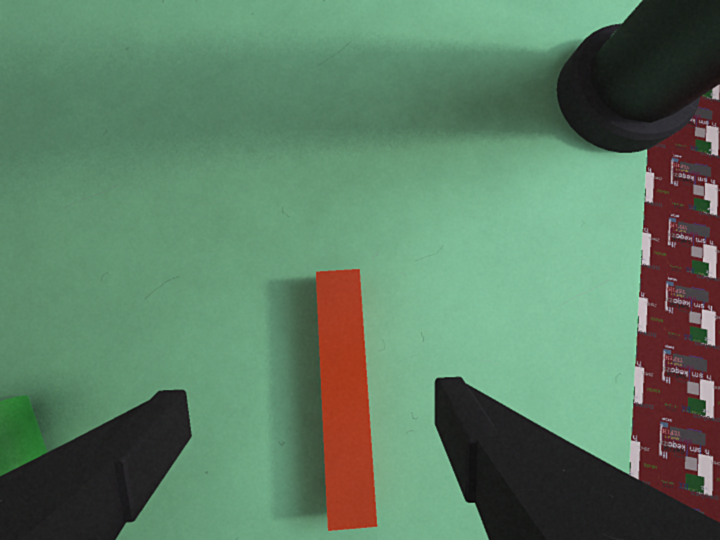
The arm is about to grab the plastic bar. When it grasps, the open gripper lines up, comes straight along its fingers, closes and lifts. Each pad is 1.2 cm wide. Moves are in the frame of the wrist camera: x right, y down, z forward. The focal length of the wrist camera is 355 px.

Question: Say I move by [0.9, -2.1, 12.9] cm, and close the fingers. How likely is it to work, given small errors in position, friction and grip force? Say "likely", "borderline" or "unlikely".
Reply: likely

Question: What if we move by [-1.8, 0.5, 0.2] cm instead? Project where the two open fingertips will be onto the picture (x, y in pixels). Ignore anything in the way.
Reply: [128, 430] and [369, 418]

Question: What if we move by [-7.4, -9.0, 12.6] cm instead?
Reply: [168, 187] and [274, 184]

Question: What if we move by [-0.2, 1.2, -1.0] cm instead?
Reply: [160, 483] and [433, 468]

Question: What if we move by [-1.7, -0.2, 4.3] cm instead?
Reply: [200, 363] and [369, 356]

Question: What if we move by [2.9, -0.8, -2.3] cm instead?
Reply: [278, 422] and [597, 406]

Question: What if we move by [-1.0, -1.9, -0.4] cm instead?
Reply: [143, 346] and [399, 335]

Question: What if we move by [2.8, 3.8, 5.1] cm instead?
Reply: [316, 454] and [474, 446]
